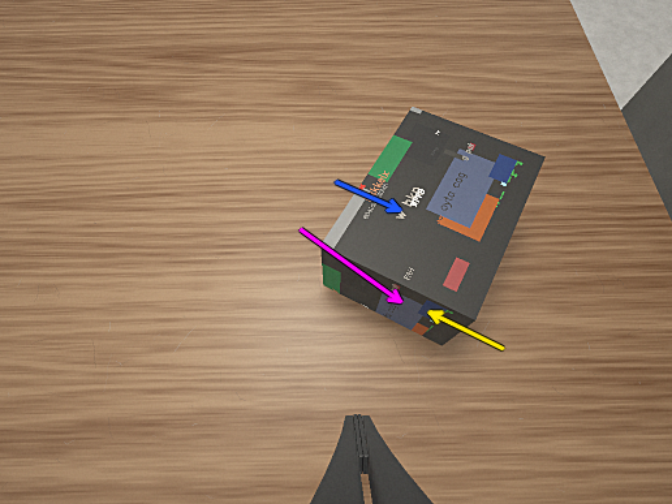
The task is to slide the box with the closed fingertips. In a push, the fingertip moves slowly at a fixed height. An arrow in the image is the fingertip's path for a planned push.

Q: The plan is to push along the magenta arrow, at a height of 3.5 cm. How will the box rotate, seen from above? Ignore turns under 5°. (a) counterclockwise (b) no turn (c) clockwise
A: a
